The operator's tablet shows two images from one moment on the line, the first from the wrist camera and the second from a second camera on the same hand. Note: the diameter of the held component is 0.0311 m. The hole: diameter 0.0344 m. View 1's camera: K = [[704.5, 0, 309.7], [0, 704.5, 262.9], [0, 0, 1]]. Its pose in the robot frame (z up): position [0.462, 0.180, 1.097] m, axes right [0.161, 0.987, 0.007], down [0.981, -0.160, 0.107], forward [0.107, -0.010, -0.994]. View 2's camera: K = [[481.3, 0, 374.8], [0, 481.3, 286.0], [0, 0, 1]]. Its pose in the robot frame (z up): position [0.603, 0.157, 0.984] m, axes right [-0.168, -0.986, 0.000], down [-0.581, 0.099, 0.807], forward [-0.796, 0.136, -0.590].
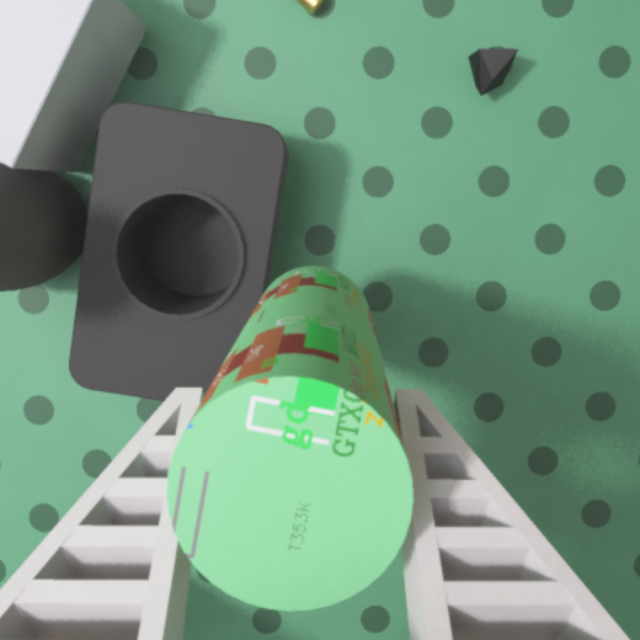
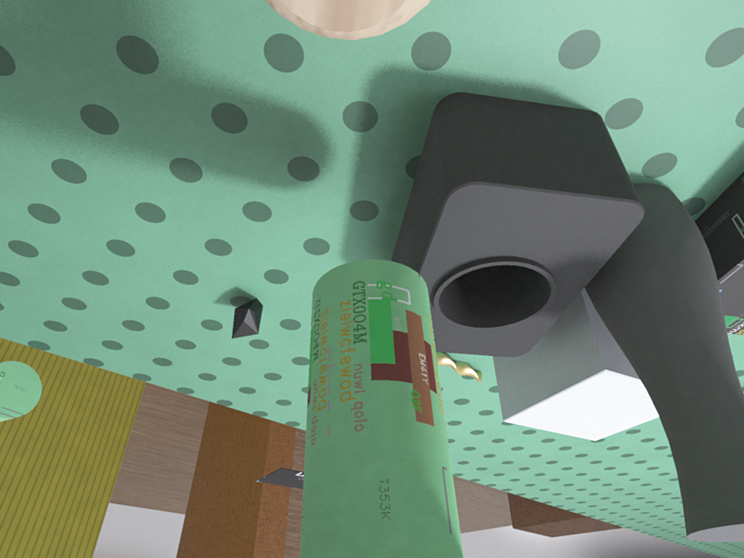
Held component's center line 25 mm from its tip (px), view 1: (310, 345)

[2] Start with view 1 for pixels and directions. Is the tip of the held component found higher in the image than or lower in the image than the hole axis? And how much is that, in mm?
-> 17.4 mm lower

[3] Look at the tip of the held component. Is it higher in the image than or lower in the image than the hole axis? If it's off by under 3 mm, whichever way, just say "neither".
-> Lower

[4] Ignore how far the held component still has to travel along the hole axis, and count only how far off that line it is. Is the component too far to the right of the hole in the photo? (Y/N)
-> Y

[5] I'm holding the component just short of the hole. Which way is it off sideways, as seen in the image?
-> Right.
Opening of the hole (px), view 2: (493, 299)
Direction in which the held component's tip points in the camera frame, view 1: [0.03, -0.13, 0.99]
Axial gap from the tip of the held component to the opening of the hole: 11.0 mm
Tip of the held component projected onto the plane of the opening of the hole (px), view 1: (312, 315)
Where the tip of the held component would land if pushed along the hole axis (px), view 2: (370, 265)
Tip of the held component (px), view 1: (313, 322)
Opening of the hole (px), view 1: (177, 254)
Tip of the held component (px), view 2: (370, 296)
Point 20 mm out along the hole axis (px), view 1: (163, 262)

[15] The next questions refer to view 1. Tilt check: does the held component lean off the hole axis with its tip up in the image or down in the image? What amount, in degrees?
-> 1 deg up

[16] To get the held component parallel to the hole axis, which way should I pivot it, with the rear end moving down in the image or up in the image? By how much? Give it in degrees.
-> 1 deg up
